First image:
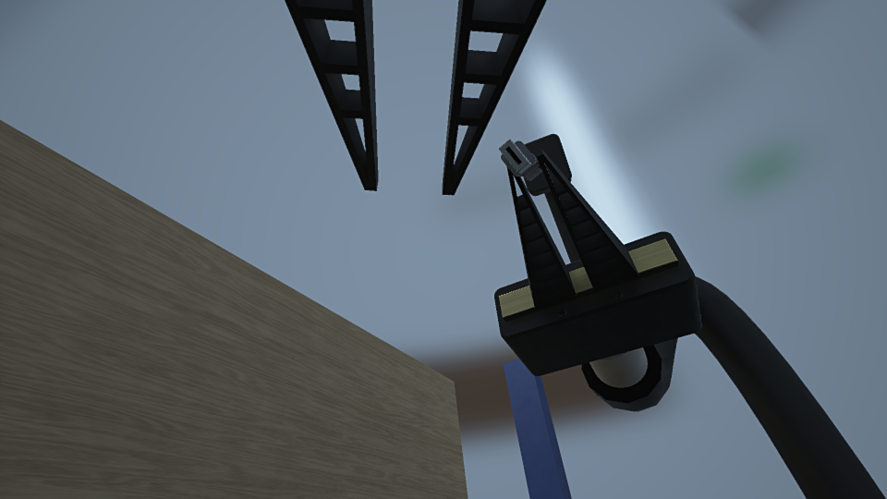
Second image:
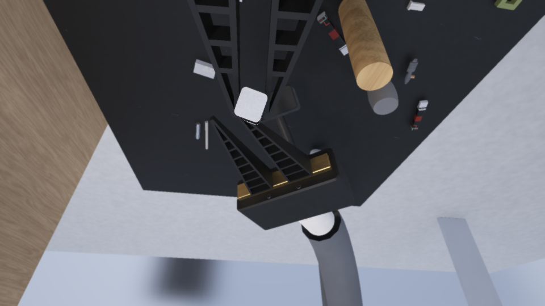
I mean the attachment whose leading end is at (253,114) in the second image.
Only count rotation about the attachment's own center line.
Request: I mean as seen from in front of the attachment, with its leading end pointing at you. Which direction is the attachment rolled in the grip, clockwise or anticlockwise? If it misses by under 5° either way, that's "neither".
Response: anticlockwise

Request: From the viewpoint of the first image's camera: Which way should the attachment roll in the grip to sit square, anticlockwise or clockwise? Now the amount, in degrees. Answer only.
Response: clockwise, 17.1°
